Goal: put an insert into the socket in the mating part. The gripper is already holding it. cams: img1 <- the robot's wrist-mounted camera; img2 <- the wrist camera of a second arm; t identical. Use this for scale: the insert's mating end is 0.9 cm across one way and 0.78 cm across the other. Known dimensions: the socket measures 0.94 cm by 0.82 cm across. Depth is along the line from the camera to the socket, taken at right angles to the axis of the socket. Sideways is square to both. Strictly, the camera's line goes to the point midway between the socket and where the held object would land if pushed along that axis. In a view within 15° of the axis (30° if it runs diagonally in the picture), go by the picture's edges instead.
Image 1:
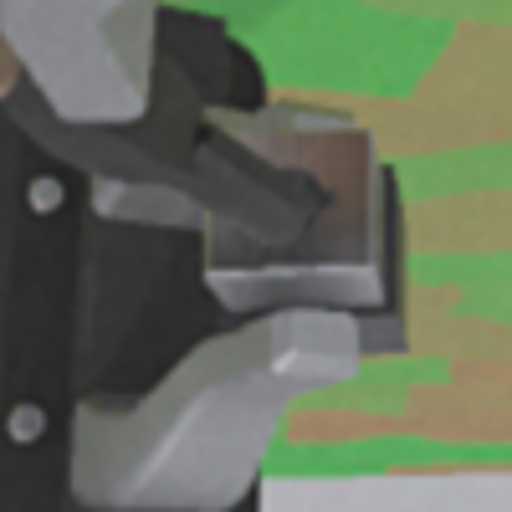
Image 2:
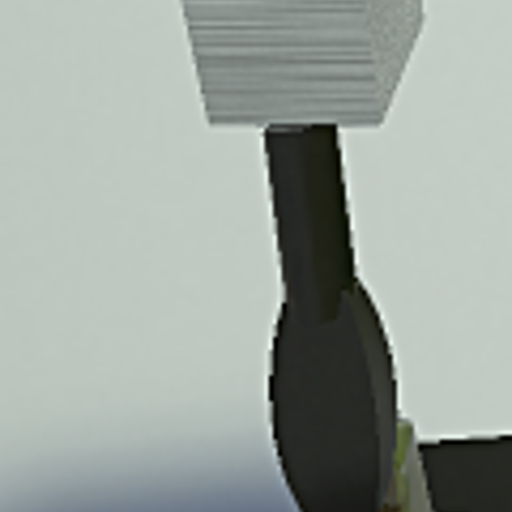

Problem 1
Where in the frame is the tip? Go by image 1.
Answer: [282, 214]

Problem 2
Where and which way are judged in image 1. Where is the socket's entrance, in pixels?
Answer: [290, 199]

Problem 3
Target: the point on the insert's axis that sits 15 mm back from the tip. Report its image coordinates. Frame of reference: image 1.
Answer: [207, 165]

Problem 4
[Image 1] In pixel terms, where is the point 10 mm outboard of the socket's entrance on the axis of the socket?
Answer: [278, 174]

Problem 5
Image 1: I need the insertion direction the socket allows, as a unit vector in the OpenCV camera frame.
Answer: [-0.01, 0.41, 0.91]

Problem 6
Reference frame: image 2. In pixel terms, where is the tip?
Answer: [299, 123]

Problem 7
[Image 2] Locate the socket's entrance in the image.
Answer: [324, 72]

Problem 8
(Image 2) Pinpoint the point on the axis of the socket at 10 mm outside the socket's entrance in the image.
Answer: [336, 145]

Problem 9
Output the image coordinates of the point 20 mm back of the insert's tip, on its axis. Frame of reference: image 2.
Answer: [322, 297]

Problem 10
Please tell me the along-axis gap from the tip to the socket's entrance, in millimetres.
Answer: 6.9

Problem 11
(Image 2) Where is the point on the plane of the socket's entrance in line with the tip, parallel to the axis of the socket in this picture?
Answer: [290, 72]

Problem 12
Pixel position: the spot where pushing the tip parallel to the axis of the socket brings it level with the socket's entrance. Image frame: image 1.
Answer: [289, 230]

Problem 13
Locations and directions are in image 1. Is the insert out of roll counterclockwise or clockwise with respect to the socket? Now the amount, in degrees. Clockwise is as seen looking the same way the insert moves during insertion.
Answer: 1 degree clockwise

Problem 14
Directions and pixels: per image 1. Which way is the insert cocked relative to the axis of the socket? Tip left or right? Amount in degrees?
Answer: 19 degrees right

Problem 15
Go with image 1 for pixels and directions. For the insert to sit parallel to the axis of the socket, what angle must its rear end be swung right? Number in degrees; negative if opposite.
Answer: 19

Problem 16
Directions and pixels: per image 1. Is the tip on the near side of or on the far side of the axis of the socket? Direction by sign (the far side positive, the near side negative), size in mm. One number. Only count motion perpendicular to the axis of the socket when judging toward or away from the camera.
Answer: -3.4

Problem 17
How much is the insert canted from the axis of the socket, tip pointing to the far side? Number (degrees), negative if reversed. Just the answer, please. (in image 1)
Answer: -17

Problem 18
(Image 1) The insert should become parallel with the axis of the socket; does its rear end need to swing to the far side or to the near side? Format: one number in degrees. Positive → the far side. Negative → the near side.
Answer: -17

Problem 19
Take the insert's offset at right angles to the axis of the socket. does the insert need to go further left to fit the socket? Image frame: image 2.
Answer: no

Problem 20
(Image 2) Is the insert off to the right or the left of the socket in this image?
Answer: The left
